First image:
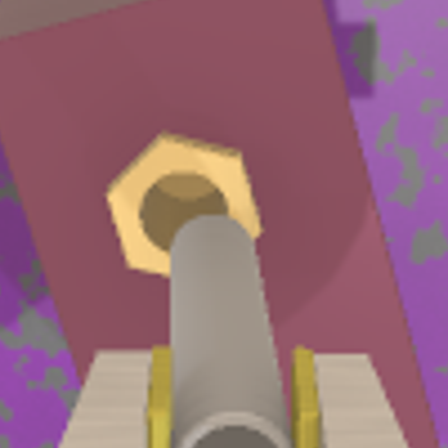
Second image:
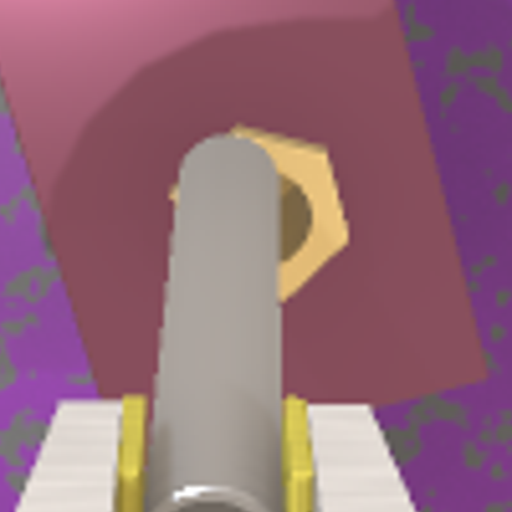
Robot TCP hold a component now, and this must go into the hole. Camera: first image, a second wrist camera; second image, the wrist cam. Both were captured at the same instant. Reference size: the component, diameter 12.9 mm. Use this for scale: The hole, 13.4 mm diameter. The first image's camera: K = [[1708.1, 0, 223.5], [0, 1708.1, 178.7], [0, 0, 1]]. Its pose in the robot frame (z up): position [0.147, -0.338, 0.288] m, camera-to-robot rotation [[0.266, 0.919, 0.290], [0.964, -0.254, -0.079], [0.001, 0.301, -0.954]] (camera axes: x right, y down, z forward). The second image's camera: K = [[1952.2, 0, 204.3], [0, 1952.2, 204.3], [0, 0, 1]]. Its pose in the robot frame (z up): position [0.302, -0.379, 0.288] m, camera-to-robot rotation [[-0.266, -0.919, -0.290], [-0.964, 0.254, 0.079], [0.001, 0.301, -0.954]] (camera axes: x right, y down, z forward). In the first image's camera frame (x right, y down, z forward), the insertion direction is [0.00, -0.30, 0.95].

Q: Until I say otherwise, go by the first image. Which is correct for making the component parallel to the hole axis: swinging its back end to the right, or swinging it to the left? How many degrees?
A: 1° left

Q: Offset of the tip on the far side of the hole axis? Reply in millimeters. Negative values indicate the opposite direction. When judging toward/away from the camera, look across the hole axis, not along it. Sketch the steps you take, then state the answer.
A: The first image: tip at (212, 255), hole at (184, 214)
The second image: tip at (228, 181), hole at (261, 219)
Let g be the gap along the axis, d the offset away from the first image's camera, and s the offset to the right in the first image
s ≈ 4.6 mm
In the first image it looks 5.9 mm out along the axis: 0.32 g + 0.95 d - 0.03 s = 5.9
In the second image it looks -5.3 mm out along the axis: 0.31 g - 0.94 d - 0.13 s = -5.3
Solving: g = 2.0 mm, d = 5.7 mm
=> 5.7

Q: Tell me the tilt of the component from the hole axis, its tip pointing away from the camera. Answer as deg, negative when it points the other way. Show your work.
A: If it were straight, the component would be seen about 20° from end-on
It's seen about 15° from end-on
Its back end leans 20 - 15 = 5° nearer to the camera, so its tip points further from the camera
=> 5
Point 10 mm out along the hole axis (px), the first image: (182, 236)
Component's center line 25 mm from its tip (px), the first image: (217, 302)
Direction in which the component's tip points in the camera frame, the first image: [-0.03, -0.21, 0.98]
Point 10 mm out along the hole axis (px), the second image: (263, 243)
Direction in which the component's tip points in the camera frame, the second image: [0.03, -0.39, 0.92]
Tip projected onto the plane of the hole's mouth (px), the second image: (228, 176)
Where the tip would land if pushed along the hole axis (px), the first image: (212, 250)
